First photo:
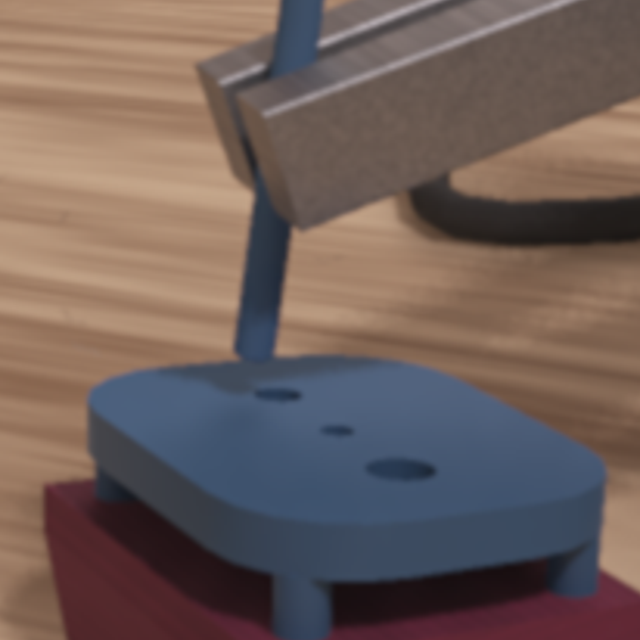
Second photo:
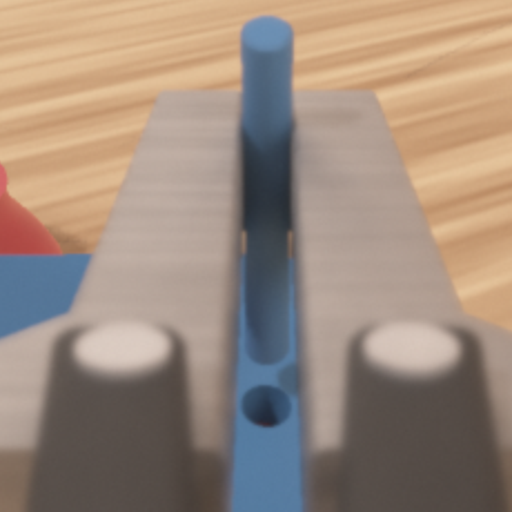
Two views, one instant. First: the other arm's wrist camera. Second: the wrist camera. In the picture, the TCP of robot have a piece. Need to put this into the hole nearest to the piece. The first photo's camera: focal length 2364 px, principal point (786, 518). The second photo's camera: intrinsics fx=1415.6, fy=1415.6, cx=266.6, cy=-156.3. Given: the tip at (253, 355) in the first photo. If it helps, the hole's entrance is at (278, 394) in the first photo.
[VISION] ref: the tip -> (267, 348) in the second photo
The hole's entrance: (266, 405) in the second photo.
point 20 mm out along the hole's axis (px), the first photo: (284, 197)
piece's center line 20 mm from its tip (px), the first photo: (280, 158)
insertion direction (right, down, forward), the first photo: [-0.10, 0.94, 0.32]
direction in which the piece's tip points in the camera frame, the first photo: [-0.21, 0.92, 0.33]
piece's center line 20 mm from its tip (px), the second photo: (267, 198)
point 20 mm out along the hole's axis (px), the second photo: (284, 246)
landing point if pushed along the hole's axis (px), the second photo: (263, 380)
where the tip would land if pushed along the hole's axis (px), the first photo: (252, 397)

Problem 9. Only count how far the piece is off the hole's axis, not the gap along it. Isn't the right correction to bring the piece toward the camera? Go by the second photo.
Yes

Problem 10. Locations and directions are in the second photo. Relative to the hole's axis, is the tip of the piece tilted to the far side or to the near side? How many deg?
5° to the far side

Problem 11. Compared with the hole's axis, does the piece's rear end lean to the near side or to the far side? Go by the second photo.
near side

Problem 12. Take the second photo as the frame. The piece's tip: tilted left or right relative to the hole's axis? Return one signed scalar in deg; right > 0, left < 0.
+4
